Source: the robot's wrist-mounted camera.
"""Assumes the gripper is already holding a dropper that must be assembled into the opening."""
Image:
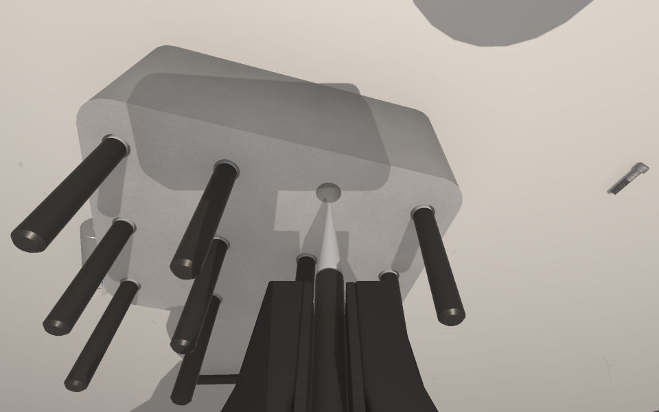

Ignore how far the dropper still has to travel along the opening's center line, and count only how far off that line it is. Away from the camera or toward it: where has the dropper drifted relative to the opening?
Toward it

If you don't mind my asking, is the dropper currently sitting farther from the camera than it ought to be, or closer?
closer

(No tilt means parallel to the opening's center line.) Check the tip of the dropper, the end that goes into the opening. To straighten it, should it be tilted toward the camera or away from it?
Away from it
